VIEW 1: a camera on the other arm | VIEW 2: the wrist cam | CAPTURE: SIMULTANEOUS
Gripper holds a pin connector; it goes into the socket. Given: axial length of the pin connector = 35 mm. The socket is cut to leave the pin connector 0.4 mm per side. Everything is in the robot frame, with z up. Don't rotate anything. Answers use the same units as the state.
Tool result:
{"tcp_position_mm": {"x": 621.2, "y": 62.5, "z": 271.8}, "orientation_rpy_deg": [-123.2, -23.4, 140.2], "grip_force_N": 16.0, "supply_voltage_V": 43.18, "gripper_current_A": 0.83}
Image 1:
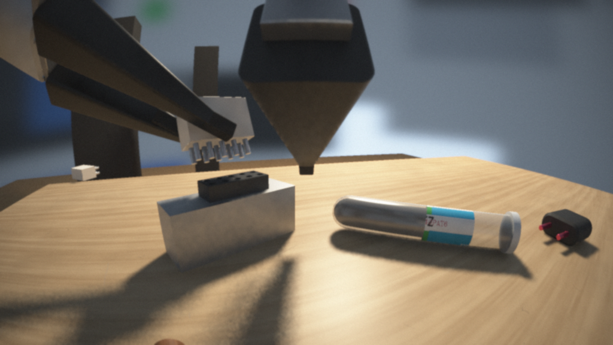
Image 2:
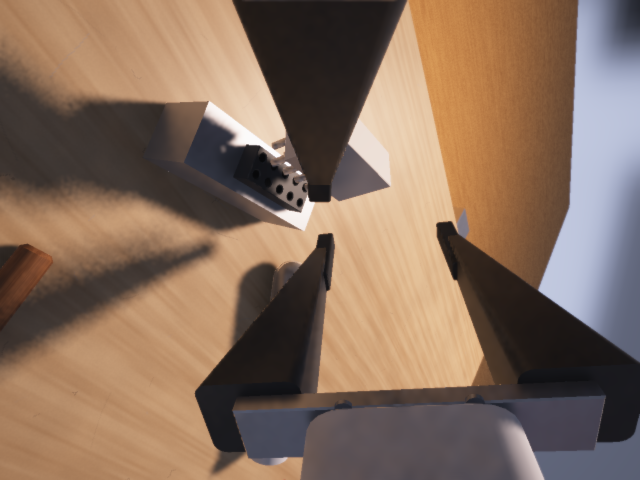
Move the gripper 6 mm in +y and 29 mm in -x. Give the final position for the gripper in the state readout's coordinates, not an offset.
{"x": 592.2, "y": 68.5, "z": 271.8}
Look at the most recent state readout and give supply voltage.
43.18 V
